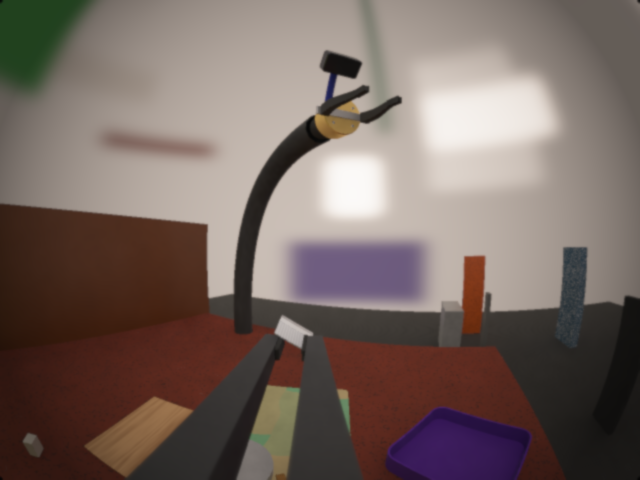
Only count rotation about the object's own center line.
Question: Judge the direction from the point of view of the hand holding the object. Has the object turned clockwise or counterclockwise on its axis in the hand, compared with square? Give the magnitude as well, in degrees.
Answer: Clockwise, 31.9 degrees
